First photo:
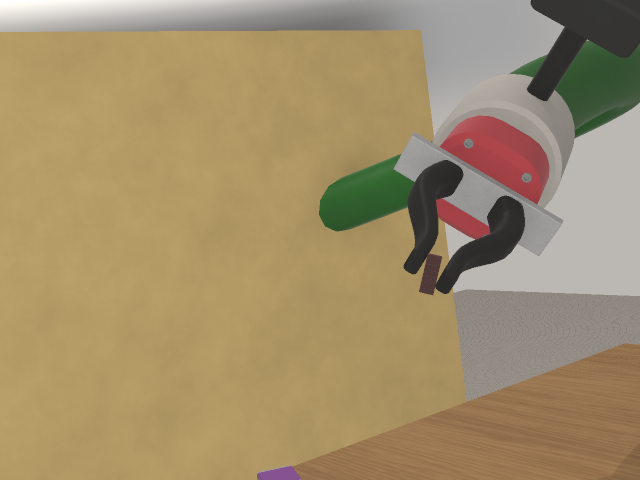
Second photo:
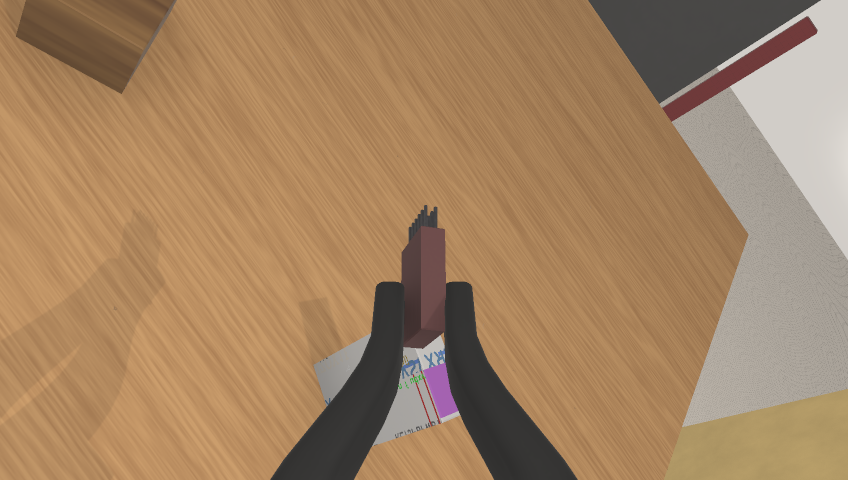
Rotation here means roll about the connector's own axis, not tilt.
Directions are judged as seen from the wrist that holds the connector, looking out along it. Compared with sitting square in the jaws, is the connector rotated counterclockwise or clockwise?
clockwise
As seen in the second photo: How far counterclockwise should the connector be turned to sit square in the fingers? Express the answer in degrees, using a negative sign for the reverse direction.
+18
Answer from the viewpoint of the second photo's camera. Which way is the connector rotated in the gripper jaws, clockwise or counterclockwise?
clockwise
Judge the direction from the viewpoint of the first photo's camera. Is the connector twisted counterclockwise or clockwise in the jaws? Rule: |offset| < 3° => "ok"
counterclockwise
